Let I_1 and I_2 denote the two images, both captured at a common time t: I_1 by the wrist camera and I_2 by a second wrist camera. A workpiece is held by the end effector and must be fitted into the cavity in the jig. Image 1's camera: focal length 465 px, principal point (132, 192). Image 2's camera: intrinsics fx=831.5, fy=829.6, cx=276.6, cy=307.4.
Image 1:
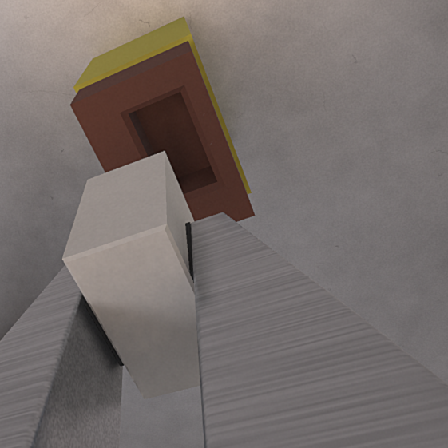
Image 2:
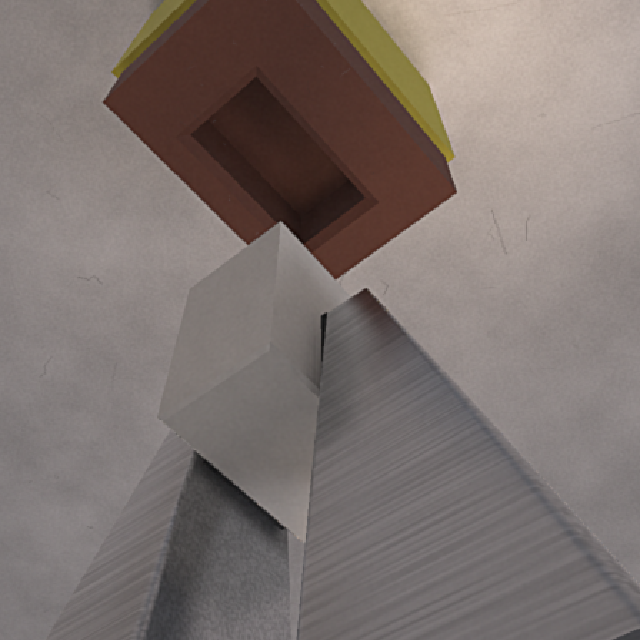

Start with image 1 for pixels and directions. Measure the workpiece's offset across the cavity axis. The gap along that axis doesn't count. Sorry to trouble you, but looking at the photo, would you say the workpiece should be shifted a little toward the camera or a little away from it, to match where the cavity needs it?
away

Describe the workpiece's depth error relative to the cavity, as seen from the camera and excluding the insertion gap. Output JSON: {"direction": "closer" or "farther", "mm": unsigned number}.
{"direction": "closer", "mm": 4.0}

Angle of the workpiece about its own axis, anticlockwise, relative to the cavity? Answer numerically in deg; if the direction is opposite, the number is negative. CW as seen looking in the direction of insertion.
-1

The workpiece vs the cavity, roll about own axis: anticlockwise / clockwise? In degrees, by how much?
Clockwise, 1°

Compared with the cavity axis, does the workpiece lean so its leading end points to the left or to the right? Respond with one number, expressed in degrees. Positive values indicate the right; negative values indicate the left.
0

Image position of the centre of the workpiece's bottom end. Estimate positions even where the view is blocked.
(155, 228)

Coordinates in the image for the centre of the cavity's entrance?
(174, 150)

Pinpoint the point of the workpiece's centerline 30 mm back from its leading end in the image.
(154, 320)

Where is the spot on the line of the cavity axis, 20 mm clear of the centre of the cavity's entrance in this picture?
(176, 175)

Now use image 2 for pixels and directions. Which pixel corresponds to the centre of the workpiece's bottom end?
(308, 329)

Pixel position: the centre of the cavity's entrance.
(279, 170)

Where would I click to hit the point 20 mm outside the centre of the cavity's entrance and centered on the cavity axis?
(275, 212)

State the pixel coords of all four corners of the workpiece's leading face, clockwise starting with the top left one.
(195, 287), (280, 224), (416, 370), (332, 420)

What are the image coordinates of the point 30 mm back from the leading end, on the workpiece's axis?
(305, 465)

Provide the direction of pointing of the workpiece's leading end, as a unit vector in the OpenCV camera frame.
[0.04, -0.54, 0.84]

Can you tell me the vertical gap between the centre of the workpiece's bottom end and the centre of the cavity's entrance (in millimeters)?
57.2 mm

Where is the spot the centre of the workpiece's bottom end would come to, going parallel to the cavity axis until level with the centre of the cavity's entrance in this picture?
(310, 178)

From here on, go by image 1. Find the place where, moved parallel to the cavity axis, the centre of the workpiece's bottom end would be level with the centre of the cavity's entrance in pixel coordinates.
(157, 140)
